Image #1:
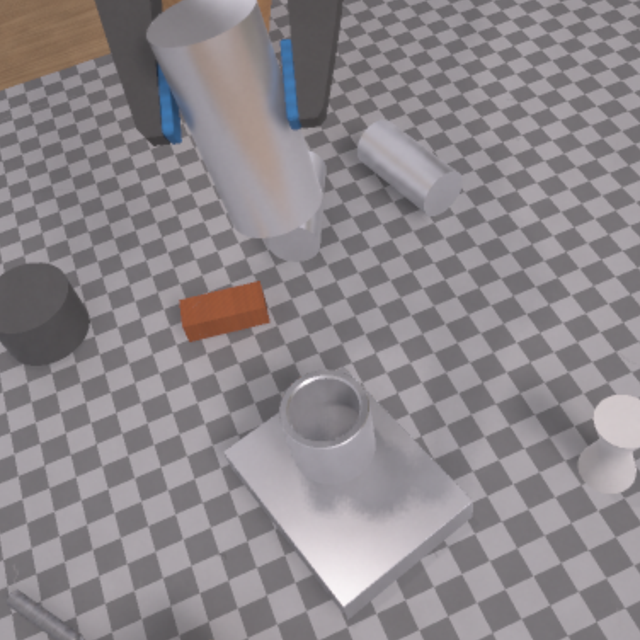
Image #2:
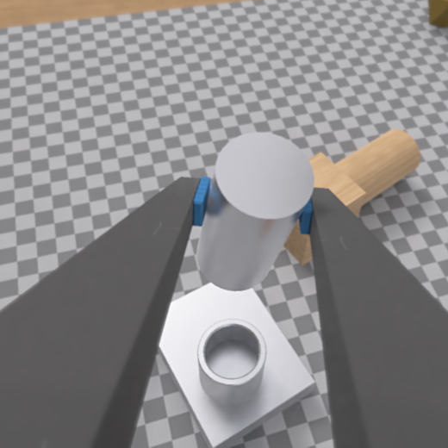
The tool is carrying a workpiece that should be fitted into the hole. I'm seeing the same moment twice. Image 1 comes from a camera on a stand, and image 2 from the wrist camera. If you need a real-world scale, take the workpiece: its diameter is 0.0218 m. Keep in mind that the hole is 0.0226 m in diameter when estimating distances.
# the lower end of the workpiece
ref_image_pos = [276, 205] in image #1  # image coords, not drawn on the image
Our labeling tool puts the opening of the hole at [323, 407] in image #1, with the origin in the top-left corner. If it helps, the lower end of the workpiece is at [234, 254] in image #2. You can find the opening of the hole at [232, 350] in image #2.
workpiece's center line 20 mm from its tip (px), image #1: [247, 132]
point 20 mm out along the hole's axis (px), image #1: [314, 373]
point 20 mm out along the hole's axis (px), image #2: [233, 330]
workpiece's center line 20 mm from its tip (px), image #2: [246, 224]
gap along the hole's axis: 84 mm
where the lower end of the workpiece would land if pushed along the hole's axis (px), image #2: [230, 362]
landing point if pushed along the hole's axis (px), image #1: [323, 393]
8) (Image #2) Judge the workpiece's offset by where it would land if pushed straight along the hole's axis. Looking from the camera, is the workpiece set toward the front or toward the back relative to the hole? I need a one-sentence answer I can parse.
It is set toward the front.
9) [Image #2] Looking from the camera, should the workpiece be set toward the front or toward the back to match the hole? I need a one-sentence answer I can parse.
It should be set toward the back.
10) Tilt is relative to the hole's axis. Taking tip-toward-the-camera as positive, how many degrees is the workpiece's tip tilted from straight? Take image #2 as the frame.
-8 degrees
